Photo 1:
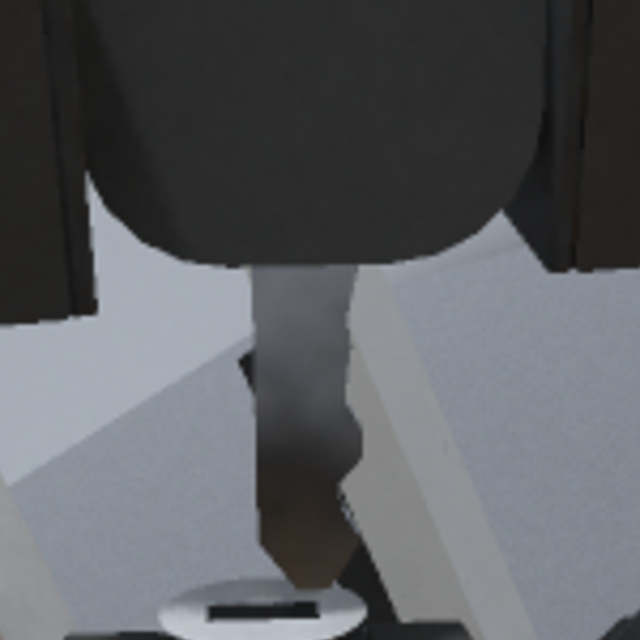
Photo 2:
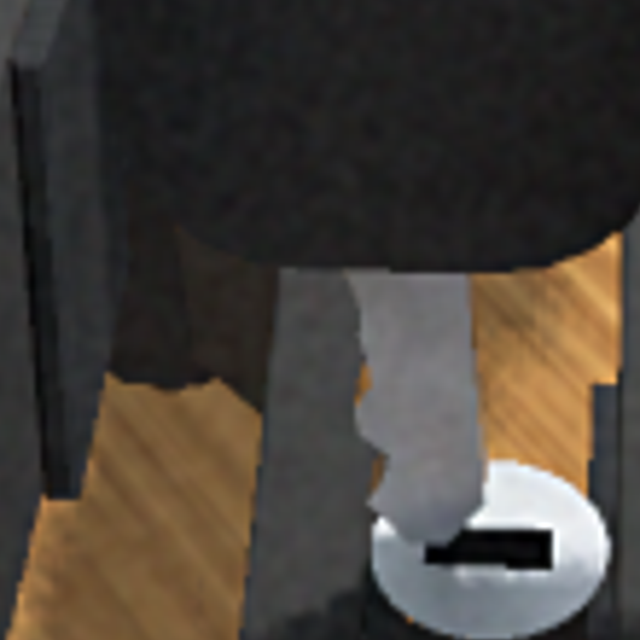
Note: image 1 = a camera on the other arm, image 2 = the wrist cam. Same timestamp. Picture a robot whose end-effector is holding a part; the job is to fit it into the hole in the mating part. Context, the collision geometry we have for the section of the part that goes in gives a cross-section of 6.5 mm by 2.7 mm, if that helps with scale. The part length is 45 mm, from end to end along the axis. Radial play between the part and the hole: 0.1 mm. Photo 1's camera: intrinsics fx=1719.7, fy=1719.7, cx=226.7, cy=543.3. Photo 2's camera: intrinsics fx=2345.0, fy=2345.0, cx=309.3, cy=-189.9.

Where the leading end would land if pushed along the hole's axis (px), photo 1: (313, 609)
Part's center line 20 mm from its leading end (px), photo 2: (400, 233)
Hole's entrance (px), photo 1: (262, 612)
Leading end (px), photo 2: (428, 524)
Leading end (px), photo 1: (313, 583)
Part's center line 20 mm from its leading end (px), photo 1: (308, 247)
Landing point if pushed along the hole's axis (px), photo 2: (429, 547)
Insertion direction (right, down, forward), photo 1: [0.04, 0.95, 0.31]
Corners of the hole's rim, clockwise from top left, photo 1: (206, 605), (317, 601), (319, 618), (206, 622)
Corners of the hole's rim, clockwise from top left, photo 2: (427, 523), (553, 529), (551, 571), (422, 565)
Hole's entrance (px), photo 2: (488, 547)

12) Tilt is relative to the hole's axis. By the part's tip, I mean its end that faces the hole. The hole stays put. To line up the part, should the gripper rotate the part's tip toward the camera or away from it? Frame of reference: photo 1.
Rotate the tip 2° away from the camera.

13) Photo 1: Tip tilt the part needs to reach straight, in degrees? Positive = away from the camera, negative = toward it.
+2°

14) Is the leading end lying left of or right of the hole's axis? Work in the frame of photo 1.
Right

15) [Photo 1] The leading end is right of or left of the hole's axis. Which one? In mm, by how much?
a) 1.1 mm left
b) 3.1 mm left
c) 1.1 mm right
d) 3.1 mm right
d
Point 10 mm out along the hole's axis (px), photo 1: (256, 451)
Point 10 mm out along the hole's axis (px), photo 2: (481, 404)
